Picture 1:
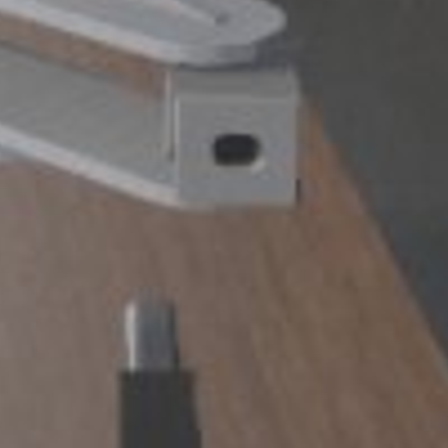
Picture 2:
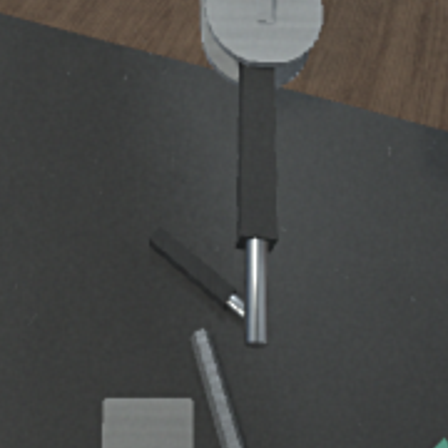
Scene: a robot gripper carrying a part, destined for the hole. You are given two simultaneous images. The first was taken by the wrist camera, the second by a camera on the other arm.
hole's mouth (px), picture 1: (237, 152)
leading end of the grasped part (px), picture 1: (152, 312)
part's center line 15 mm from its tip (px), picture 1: (156, 398)
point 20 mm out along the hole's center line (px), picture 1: (244, 230)
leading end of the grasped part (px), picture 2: (256, 345)
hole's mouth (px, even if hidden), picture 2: (148, 400)
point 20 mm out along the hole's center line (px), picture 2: (149, 261)
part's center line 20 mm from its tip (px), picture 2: (256, 210)
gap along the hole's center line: 6.7 mm
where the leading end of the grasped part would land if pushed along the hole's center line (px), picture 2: (259, 397)
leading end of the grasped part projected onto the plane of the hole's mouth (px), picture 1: (153, 282)

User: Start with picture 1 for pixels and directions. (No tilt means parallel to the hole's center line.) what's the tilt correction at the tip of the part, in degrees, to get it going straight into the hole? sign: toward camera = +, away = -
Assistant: -5°

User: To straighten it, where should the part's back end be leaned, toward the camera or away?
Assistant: It should be leaned toward the camera.

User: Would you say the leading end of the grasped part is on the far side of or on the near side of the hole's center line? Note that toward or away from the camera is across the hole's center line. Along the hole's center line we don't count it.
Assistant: far side

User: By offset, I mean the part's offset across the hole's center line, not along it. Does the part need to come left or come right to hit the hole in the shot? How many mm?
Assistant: Right, 10.9 mm

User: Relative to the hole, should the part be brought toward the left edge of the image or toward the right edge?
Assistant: It should be brought toward the right edge.

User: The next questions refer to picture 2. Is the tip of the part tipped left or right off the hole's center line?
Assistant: left

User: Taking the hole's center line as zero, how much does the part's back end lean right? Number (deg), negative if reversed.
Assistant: 5

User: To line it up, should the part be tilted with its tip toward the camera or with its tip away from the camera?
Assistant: Tilt it 4° with its tip away from the camera.

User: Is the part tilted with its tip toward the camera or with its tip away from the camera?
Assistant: It's tilted 4° with its tip toward the camera.
